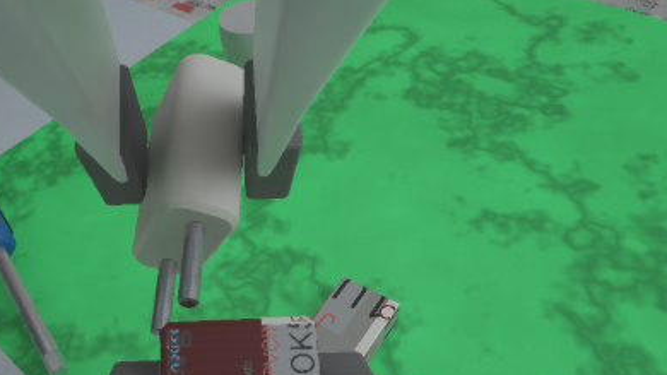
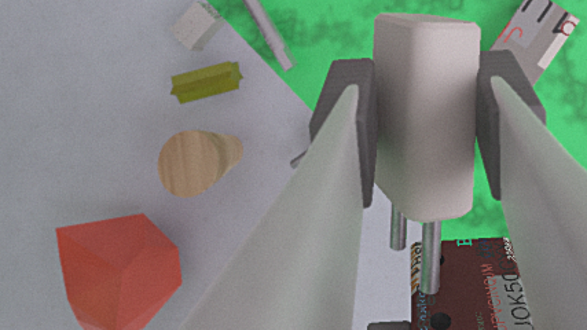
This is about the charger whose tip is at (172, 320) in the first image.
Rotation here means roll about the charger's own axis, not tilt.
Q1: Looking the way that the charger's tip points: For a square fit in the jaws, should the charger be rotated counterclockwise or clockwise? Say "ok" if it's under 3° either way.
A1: clockwise
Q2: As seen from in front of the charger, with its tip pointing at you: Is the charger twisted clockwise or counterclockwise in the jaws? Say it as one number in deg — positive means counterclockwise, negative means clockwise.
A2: -23
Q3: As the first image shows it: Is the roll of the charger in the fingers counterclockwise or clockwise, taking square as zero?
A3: clockwise
